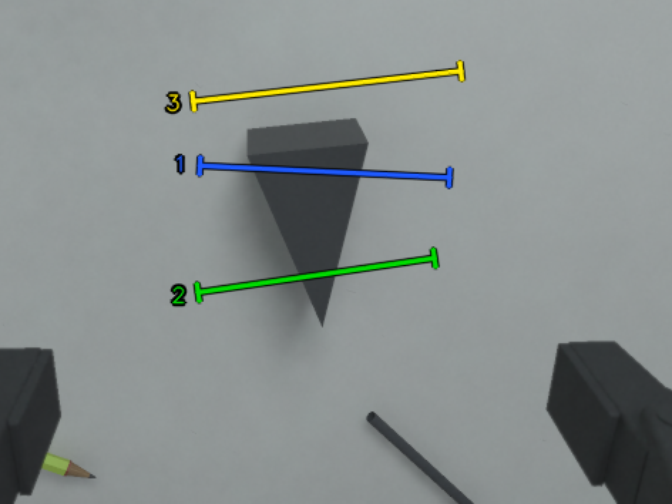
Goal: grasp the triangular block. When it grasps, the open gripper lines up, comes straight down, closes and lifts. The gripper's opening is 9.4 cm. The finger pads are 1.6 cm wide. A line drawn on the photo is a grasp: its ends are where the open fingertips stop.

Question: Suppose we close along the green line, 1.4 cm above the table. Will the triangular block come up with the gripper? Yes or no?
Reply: Yes
